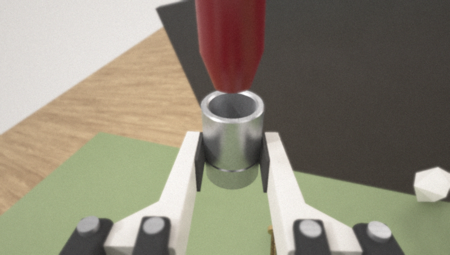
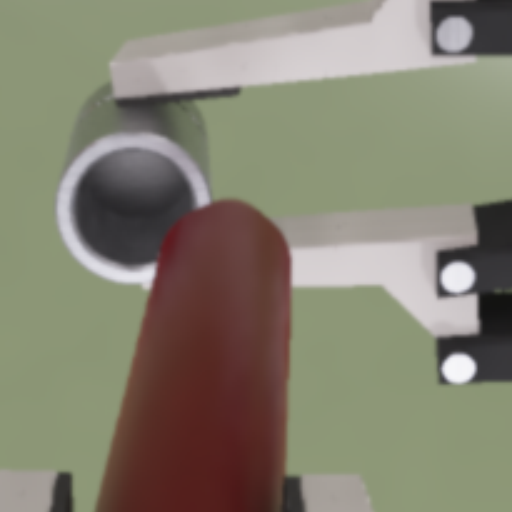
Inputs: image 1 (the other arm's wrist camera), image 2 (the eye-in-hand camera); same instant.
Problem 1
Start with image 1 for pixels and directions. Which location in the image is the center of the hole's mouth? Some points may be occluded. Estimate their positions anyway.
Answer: (232, 103)
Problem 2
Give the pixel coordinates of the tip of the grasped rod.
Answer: (232, 85)
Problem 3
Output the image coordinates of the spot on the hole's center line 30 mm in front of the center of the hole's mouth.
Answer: (233, 13)
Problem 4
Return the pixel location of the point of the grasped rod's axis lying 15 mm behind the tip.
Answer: (231, 29)
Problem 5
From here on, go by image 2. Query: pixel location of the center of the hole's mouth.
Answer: (133, 211)
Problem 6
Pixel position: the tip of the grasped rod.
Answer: (229, 235)
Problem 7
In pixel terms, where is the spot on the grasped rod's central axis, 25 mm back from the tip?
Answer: (217, 321)
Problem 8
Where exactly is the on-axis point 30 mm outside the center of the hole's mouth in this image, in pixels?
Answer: (126, 295)
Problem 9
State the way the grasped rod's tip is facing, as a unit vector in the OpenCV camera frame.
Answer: [0.12, -0.54, 0.83]
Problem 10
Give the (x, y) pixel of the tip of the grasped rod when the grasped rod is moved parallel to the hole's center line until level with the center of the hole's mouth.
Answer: (225, 199)
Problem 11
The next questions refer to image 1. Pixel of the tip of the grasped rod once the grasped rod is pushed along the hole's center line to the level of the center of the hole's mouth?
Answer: (232, 125)
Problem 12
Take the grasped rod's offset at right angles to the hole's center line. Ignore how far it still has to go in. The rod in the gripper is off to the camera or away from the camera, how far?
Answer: To the camera, 13 mm.
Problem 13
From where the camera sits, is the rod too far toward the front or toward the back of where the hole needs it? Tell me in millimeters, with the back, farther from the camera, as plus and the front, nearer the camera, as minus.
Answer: -13 mm
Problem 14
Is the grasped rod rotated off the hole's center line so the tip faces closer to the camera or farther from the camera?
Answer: closer
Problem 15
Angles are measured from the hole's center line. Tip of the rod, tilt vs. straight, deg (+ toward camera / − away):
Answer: 5.4°
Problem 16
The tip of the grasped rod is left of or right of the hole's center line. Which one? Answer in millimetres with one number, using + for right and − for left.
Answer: 0
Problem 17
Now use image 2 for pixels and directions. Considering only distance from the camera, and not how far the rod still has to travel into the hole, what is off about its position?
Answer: It is too close to the camera
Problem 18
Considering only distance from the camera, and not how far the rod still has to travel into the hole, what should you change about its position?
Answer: Move it farther from the camera
